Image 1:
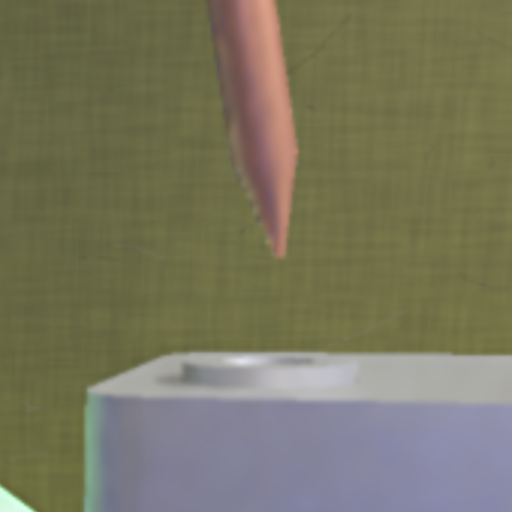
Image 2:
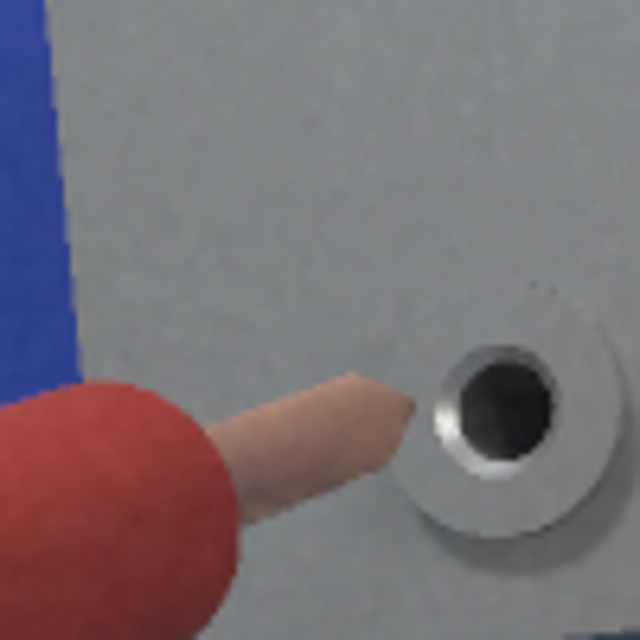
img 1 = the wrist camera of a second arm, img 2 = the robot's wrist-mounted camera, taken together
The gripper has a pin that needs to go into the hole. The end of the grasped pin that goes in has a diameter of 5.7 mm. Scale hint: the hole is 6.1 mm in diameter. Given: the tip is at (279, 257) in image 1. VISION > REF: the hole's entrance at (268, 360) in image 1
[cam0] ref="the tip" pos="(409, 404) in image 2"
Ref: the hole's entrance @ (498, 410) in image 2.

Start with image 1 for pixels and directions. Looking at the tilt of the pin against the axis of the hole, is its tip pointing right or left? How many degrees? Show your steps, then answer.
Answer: Tip at (279, 257)
20 mm back along its center line: (244, 23)
If it were straight, that would be at (289, 17)
The difference has a component of 45.1 px left
At about 11.79 px/mm, that's 45.1 / 11.79 = 3.8 mm
Its back end leans asin(3.8 / 20) = 11° that way, so its tip points right
So: Right, 11°
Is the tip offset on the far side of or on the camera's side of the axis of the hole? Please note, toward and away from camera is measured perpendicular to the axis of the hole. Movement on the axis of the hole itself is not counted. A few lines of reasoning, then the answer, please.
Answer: Image 1: tip at (279, 257), hole at (268, 360)
Image 2: tip at (409, 404), hole at (498, 410)
Let g be the gap along the axis, d the offset away from image 1's camera, and s the offset to the right in image 1
s ≈ 0.6 mm
In image 1 it looks 9.0 mm out along the axis: 1.0 g + 0.08 d = 9.0
In image 2 it looks 5.1 mm out along the axis: 0.39 g + 0.86 d + 0.34 s = 5.1
Solving: g = 8.9 mm, d = 1.7 mm
So: Far side
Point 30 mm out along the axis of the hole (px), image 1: (283, 1)
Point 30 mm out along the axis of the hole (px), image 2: (279, 388)
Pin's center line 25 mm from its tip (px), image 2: (239, 471)
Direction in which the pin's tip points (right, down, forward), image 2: [0.51, -0.23, 0.83]
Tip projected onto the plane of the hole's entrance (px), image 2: (469, 410)
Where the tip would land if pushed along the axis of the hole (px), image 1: (275, 359)
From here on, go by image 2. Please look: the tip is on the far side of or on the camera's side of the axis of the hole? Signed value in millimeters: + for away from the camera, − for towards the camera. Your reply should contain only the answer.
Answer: +1.8
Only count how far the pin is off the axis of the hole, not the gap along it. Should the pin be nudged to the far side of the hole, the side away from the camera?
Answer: No
